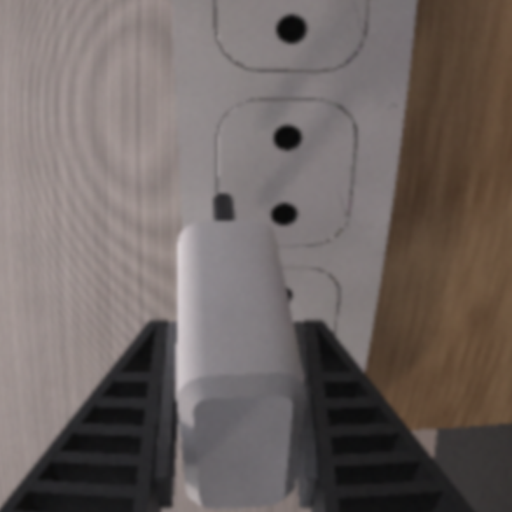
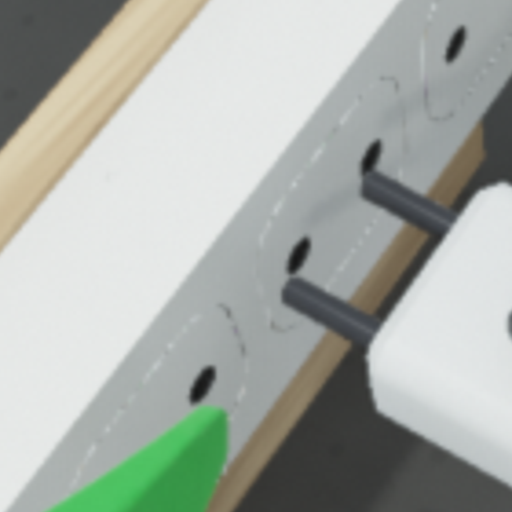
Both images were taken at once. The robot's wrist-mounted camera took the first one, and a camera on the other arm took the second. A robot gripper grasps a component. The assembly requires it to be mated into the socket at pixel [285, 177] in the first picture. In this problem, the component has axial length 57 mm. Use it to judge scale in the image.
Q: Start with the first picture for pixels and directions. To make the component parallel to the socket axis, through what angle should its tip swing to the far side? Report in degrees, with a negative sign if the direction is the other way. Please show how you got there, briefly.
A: If it were straight, the component would be seen about 35° from end-on
It's seen about 35° from end-on
Its back end leans 35 - 35 = 0°
Answer: 0
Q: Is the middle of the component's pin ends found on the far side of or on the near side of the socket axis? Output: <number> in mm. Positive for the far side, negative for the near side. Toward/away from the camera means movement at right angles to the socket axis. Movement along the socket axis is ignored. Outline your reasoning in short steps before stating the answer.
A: The first picture: tip at (223, 238), socket at (285, 177)
The second picture: tip at (327, 234), socket at (335, 206)
Let g be the gap along the axis, d the offset away from the first picture's camera, and s the offset to the right in the first picture
s ≈ -14.0 mm
In the first picture it looks 11.2 mm out along the axis: 0.5 g + 0.86 d + 0.08 s = 11.2
In the second picture it looks 0.7 mm out along the axis: 0.92 g - 0.15 d + 0.36 s = 0.7
Solving: g = 7.8 mm, d = 9.8 mm
Answer: +9.8
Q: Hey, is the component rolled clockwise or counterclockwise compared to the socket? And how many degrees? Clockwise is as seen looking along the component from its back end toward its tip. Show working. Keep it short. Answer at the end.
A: Across its tip, its midline runs from (213, 238) to (233, 237)
Matched to the socket, that would run from (213, 238) to (233, 237)
So it's rolled about 0°
Answer: 0°
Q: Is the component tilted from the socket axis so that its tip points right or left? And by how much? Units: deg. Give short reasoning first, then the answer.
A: Tip at (223, 238)
50 mm back along its center line: (239, 421)
If it were straight, that would be at (218, 421)
The difference has a component of 20.6 px right
At about 6.44 px/mm, that's 20.6 / 6.44 = 3.2 mm
Its back end leans asin(3.2 / 50) = 4° that way, so its tip points left
Answer: Left, 4°
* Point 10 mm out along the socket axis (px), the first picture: (289, 201)
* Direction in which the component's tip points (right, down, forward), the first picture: [-0.06, -0.54, 0.84]
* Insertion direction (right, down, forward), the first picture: [0.00, -0.54, 0.84]
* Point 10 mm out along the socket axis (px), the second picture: (394, 236)
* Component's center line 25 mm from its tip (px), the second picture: (488, 322)
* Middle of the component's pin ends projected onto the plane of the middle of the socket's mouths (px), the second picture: (279, 209)
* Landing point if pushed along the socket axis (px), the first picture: (223, 218)
